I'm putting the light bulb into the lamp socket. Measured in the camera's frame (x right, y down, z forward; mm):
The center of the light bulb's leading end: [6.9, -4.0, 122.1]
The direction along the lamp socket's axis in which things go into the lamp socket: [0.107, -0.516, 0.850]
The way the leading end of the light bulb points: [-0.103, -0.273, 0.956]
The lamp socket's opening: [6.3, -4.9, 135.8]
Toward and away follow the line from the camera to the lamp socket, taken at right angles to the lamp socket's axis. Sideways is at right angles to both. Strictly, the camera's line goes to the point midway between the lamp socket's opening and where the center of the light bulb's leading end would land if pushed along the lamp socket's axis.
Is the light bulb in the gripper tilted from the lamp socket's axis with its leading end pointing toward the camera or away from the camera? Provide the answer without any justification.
Away

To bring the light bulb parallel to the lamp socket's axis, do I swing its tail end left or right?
Left

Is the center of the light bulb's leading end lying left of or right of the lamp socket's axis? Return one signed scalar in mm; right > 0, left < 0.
1.3

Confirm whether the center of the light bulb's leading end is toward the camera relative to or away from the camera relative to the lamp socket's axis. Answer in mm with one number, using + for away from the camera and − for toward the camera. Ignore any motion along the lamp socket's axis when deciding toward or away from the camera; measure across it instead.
-6.5
